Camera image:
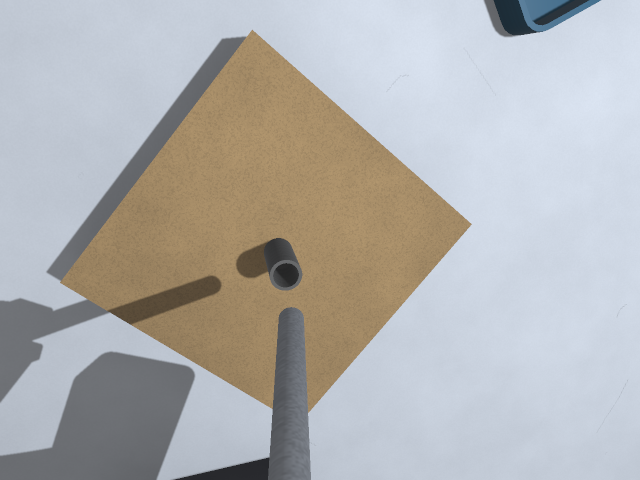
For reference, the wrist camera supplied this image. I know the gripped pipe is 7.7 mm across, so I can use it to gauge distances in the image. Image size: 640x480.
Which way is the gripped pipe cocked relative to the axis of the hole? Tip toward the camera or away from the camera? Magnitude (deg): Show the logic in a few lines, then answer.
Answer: Tip at x=291, y=318
50 mm back along its center line: x=290, y=423
If it were straight, that would be at x=322, y=423
The difference has a component of 8.9 px toward the camera
At about 3.94 px/mm, that's 8.9 / 3.94 = 2.3 mm
Its back end leans asin(2.3 / 50) = 3° that way, so its tip points away from the camera
So: away, 3°
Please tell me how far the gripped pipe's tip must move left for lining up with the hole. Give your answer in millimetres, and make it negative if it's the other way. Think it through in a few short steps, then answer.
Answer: Tip at x=291, y=318, hole at x=286, y=275
Gap along the axis ≈ 31.2 mm
Pushed straight in, it lands at x=280, y=280
Its miss has a component of 7.3 px left
Scale that way ≈ 2.75 px/mm
Offset = 7.3 / 2.75 = 2.7 mm
So: -2.7
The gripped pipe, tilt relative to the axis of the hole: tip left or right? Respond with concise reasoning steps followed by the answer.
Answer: Tip at x=291, y=318
50 mm back along its center line: x=290, y=423
If it were straight, that would be at x=322, y=423
The difference has a component of 30.5 px left
At about 4.78 px/mm, that's 30.5 / 4.78 = 6.4 mm
Its back end leans asin(6.4 / 50) = 7° that way, so its tip points right
So: right
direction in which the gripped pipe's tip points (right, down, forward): [-0.04, -0.28, 0.96]
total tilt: 8°
